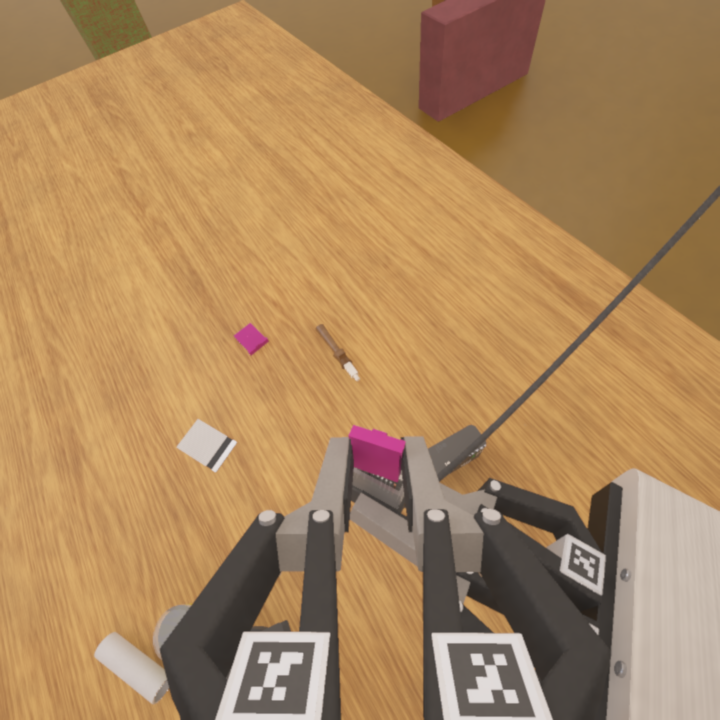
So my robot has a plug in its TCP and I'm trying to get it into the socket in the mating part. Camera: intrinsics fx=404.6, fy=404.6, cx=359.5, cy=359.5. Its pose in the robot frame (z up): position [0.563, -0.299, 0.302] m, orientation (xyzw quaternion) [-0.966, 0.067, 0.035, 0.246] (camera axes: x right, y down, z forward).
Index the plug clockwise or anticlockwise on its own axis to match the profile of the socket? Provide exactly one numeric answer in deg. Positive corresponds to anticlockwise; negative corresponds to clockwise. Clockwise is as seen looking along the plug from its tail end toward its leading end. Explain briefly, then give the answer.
Across its leading end, its midline runs from [356, 462] to [399, 477]
Matched to the socket, that would run from [357, 460] to [398, 480]
So it's rolled about 7° anticlockwise
Final answer: -7

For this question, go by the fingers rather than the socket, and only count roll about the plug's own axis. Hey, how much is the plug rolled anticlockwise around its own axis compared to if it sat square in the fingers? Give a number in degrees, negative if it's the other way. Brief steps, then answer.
Across its leading end, its midline runs from [356, 462] to [399, 477]
Square in the fingers, that would run from [354, 470] to [400, 470]
So it's rolled about 21° clockwise
Final answer: -21

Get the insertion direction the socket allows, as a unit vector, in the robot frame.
[-0.20, -0.26, -0.94]

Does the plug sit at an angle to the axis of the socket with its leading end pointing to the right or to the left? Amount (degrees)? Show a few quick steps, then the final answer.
Leading end at [377, 470]
20 mm back along its center line: [376, 446]
If it were straight, that would be at [382, 443]
The difference has a component of 5.0 px to the left
At about 2.66 px/mm, that's 5.0 / 2.66 = 1.9 mm
Its tail end leans asin(1.9 / 20) = 5° that way, so its leading end points to the right
Final answer: Right, 5°

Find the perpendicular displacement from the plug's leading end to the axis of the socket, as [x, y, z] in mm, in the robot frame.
[1.7, -0.2, -0.3]

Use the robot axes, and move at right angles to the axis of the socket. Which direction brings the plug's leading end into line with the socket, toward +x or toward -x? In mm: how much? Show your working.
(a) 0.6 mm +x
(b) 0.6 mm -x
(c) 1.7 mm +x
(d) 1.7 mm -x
Move to the right ≈ 1.7 mm, along [0.94, -0.34, -0.10]
Move further from the camera ≈ 0.4 mm, along [0.29, 0.91, -0.31]
x: 1.7 × 0.94 + 0.4 × 0.29 = 1.7 mm
Final answer: c

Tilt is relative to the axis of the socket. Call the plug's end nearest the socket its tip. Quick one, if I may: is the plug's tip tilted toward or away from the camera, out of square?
Away

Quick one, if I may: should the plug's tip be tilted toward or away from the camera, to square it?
Toward

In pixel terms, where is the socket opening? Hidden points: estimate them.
[380, 475]

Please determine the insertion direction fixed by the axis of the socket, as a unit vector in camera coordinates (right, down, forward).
[-0.07, 0.70, 0.71]

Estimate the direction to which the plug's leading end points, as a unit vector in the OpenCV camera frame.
[0.04, 0.65, 0.76]

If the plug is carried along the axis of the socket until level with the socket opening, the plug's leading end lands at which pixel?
[376, 475]
